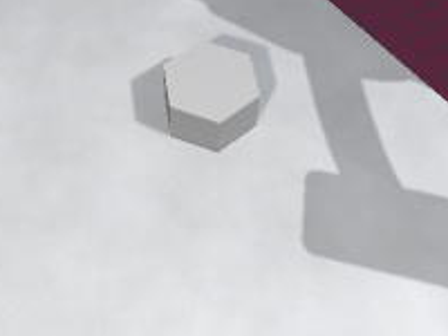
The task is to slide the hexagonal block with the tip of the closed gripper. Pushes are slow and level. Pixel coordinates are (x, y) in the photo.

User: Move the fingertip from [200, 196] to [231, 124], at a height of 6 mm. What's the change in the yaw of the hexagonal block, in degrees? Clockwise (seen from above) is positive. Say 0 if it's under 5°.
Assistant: -31
